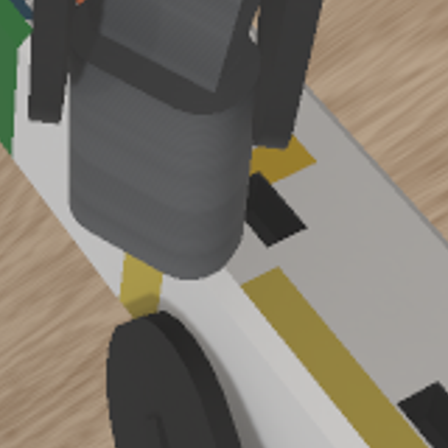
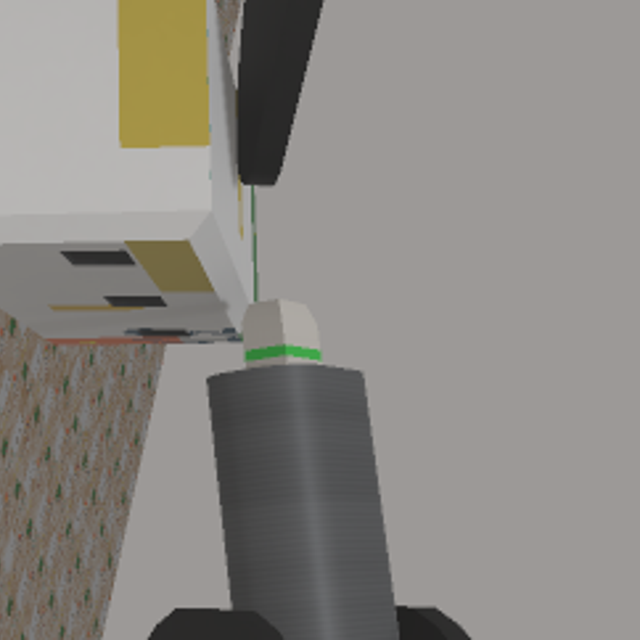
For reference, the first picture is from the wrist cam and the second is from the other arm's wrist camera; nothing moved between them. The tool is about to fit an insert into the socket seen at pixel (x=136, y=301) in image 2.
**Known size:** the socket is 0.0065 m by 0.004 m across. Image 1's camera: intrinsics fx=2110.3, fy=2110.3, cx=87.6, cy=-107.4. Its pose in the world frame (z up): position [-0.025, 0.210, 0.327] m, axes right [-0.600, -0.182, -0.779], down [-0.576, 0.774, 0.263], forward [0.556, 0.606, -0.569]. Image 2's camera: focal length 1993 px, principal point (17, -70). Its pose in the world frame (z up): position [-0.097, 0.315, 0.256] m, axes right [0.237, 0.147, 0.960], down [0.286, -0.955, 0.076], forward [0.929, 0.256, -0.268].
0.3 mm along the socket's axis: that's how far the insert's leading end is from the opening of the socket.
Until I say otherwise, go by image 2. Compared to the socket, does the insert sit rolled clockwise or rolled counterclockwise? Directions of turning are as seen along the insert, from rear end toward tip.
Counterclockwise
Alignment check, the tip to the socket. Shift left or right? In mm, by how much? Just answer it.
10.0 mm left
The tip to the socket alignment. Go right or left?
Left
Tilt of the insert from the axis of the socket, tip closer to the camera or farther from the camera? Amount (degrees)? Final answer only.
2 degrees farther
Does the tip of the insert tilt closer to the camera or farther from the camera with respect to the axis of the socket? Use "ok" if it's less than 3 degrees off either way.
ok
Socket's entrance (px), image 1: (263, 208)
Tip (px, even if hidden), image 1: (153, 250)
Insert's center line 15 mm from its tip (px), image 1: (159, 134)
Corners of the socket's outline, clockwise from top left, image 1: (219, 190), (259, 170), (307, 227), (267, 248)
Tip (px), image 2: (277, 304)
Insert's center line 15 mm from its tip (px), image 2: (304, 524)
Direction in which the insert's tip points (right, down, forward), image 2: [-0.08, -0.94, 0.34]
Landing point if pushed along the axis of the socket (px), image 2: (276, 300)
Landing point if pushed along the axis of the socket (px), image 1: (153, 252)
